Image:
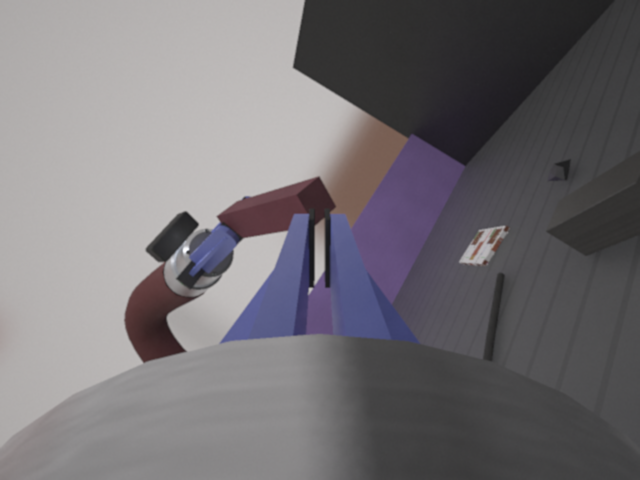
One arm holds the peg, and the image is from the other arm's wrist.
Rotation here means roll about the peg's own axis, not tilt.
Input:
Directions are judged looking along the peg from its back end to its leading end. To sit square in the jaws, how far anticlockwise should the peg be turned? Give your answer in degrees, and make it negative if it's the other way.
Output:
-11.8
